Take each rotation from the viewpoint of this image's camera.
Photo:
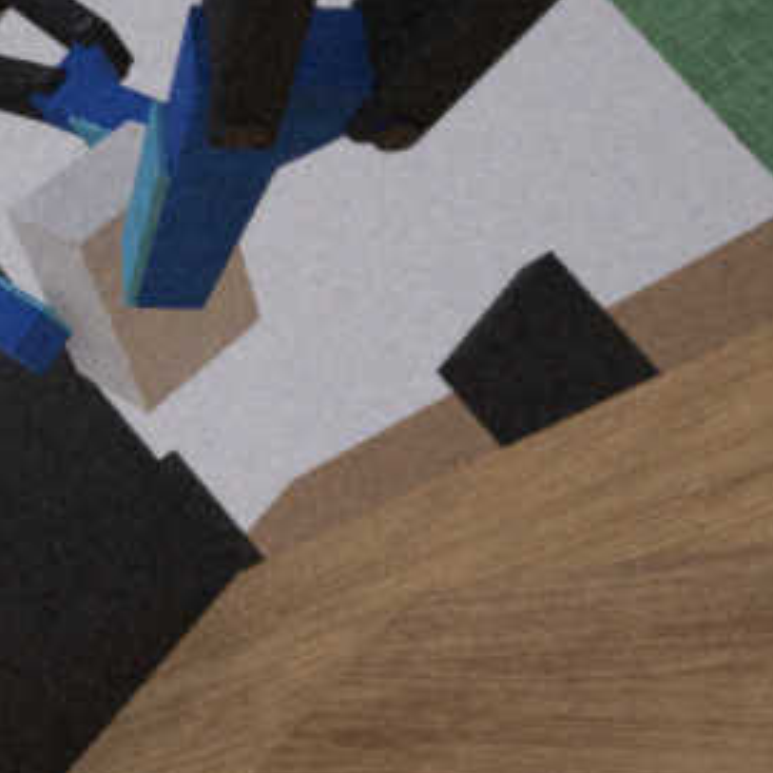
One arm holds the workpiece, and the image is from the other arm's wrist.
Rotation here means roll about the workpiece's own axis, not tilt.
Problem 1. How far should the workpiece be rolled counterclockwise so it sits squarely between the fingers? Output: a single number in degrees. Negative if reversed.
18

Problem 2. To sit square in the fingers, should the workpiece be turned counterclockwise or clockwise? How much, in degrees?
Counterclockwise, 18 deg
